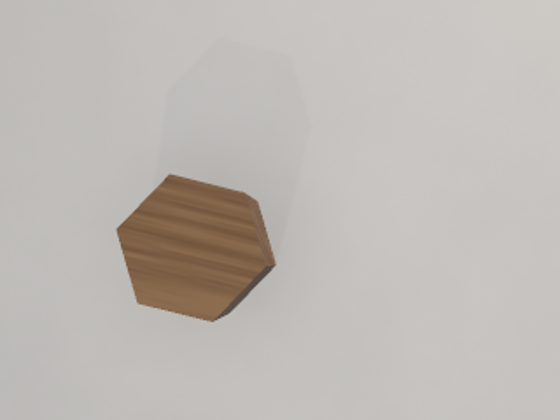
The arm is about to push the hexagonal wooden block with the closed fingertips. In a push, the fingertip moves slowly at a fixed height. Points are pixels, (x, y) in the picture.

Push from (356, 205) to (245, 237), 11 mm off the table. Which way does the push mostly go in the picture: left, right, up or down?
left

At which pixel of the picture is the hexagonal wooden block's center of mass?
(202, 248)

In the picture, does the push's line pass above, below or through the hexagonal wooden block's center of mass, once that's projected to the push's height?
Through it

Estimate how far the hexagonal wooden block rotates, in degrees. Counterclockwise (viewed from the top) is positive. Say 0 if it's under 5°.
0
